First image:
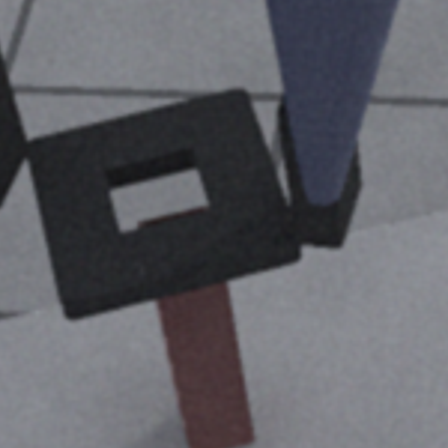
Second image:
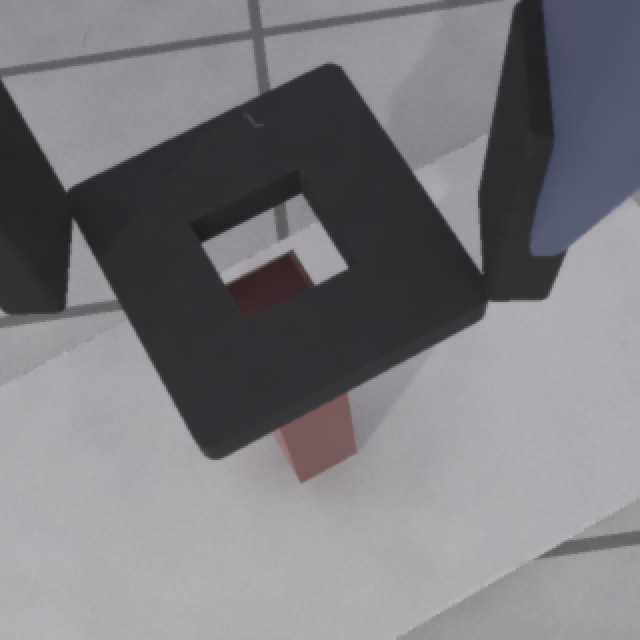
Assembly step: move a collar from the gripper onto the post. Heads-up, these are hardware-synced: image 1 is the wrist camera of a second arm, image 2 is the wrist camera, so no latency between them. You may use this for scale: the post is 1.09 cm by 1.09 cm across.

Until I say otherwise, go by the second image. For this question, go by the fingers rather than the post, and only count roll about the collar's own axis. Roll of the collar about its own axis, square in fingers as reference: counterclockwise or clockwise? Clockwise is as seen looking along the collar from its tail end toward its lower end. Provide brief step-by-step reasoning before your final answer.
Across its lower end, its midline runs from (138, 335) to (411, 196)
Square in the fingers, that would run from (123, 269) to (432, 260)
So it's rolled about 28° counterclockwise
Answer: counterclockwise
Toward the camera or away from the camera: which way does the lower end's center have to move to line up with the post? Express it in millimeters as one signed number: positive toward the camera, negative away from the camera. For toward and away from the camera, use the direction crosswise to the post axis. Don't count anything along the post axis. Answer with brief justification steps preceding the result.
The second image: lower end at (277, 264), post at (272, 300)
The first image: lower end at (162, 210), post at (178, 234)
Let g be the gap along the axis, d the offset away from the second image's camera, and s the offset to the right in the second image
s ≈ 1.6 mm
In the second image it looks 3.5 mm out along the axis: 0.51 g + 0.86 d - 0.01 s = 3.5
In the first image it looks 3.9 mm out along the axis: 0.68 g - 0.72 d + 0.13 s = 3.9
Solving: g = 6.0 mm, d = 0.5 mm
Answer: 0.5
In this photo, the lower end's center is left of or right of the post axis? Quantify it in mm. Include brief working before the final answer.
Lower end at (277, 264), post at (272, 300)
Gap along the axis ≈ 6.0 mm
Pushed straight on, it lands at (284, 293)
Its miss has a component of 13.9 px right
Scale that way ≈ 8.54 px/mm
Offset = 13.9 / 8.54 = 1.6 mm
Answer: right, 1.6 mm
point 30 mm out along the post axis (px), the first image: (149, 86)
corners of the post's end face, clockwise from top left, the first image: (143, 220), (202, 206), (215, 249), (155, 264)
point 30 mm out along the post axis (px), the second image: (218, 115)
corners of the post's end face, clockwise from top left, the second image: (221, 288), (288, 253), (324, 312), (256, 348)
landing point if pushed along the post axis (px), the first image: (167, 238)
